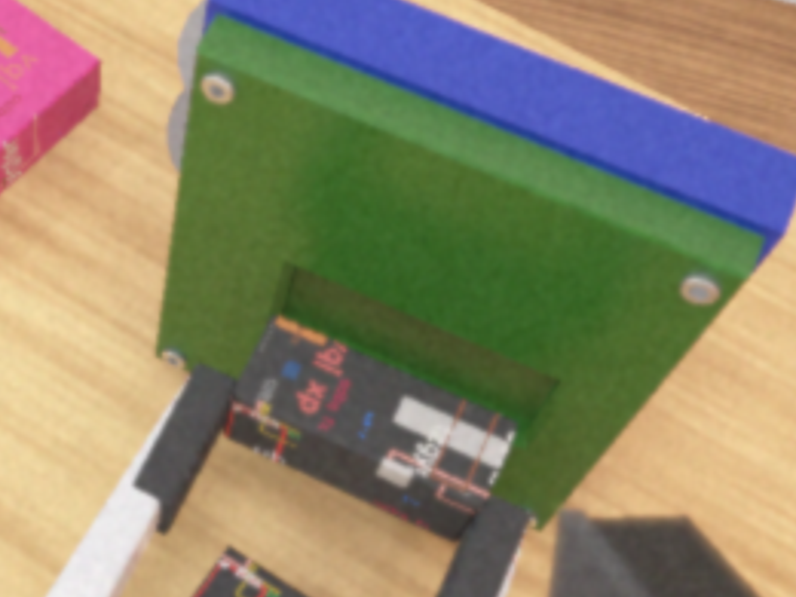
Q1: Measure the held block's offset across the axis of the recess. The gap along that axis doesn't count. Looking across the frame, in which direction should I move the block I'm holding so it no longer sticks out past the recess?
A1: To the right.
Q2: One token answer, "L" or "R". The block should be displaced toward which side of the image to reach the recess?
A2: R
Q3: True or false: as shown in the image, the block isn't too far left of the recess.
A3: False
